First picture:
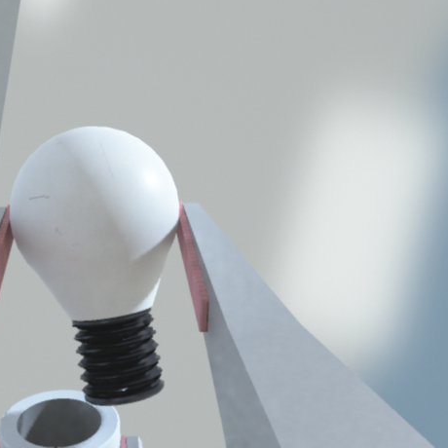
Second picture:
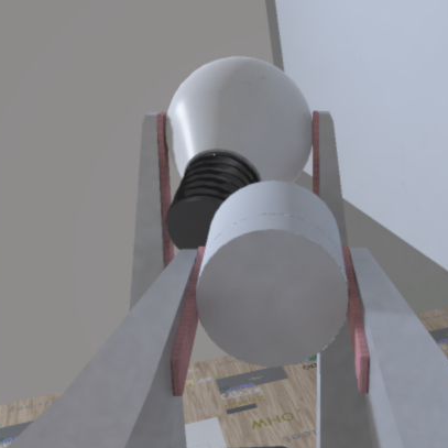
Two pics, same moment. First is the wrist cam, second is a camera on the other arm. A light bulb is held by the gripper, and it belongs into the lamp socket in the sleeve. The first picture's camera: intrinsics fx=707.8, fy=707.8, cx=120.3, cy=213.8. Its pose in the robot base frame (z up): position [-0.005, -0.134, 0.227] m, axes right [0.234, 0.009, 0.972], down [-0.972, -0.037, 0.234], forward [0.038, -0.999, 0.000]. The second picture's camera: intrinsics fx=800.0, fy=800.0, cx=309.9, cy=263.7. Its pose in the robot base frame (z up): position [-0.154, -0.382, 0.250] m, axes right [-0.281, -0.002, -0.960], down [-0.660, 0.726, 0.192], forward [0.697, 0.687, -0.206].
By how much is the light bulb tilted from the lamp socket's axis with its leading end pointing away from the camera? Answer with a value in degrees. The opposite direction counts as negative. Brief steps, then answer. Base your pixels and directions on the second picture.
Leading end at (206, 232)
50 mm back along its center line: (249, 105)
If it were straight, that would be at (223, 160)
The difference has a component of 61.0 px toward the camera
At about 3.93 px/mm, that's 61.0 / 3.93 = 15.5 mm
Its rear end leans asin(15.5 / 50) = 18° that way, so its leading end points away from the camera
So: 18

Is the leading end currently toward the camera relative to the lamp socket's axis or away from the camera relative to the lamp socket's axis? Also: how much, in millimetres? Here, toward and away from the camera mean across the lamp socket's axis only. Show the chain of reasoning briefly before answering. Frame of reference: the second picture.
The second picture: leading end at (206, 232), lamp socket at (274, 242)
The first picture: leading end at (124, 393), lamp socket at (59, 421)
Let g be the gap along the axis, d the offset away from the second picture's camera, and s the offset to the right in the second picture
s ≈ -13.3 mm
In the second picture it looks 1.6 mm out along the axis: 0.38 g - 0.92 d - 0.11 s = 1.6
In the first picture it looks 4.4 mm out along the axis: 0.83 g - 0.55 d - 0.04 s = 4.4
Solving: g = 6.3 mm, d = 2.4 mm
So: Away, 2.4 mm

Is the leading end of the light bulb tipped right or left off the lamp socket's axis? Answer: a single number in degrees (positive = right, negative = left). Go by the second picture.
-5

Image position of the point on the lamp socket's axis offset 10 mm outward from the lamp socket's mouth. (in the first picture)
(57, 378)

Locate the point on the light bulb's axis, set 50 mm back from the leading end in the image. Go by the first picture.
(84, 150)

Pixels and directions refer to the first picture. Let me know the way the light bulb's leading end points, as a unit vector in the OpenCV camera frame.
[0.16, 0.99, 0.01]

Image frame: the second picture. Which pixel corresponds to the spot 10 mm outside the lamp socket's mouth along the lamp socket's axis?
(274, 223)

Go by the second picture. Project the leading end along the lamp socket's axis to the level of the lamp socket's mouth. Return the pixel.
(203, 244)

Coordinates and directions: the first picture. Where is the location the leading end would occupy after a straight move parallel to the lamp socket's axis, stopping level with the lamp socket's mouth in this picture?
(125, 420)

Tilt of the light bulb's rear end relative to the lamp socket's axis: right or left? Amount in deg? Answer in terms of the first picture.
Left, 8°

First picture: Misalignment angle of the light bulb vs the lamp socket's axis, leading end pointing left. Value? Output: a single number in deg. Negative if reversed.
-8
